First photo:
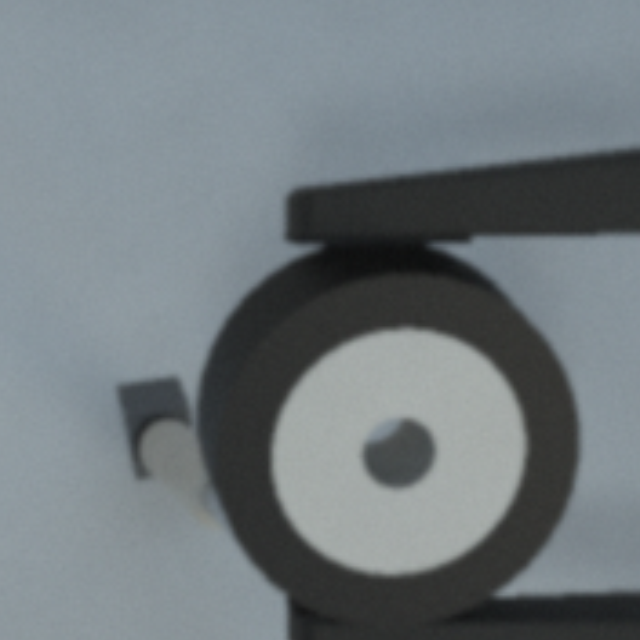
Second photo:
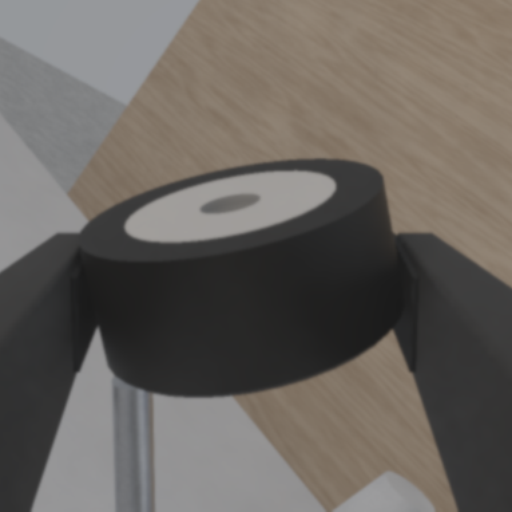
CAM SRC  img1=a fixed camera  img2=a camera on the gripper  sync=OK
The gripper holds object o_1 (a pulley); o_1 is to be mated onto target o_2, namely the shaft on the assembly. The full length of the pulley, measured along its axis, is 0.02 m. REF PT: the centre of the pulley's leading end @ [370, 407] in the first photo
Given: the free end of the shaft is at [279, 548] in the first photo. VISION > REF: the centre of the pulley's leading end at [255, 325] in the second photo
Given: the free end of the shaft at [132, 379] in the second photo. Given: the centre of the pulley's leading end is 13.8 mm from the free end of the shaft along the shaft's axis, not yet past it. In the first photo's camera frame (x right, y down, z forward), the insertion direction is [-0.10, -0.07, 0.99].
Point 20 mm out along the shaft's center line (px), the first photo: [303, 570]
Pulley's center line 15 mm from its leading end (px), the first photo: [391, 441]
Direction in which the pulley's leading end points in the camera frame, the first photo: [-0.10, -0.26, 0.96]
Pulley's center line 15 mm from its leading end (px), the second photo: [236, 233]
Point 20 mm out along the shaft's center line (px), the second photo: [129, 265]
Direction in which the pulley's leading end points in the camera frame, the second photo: [0.19, 0.96, 0.19]
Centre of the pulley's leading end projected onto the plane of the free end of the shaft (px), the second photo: [255, 408]
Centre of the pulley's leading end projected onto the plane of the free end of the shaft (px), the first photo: [351, 398]
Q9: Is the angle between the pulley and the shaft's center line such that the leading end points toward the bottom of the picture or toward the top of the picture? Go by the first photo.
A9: Up
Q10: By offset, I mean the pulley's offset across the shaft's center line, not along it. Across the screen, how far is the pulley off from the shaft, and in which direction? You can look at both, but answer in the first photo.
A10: 10 mm to the right
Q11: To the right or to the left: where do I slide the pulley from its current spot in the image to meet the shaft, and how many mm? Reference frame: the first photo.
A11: To the left, 10 mm
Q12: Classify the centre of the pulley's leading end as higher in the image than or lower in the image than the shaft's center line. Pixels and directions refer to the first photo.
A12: Higher
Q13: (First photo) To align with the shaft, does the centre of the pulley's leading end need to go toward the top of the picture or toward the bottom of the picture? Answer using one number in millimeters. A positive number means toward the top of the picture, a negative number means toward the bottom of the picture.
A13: -21
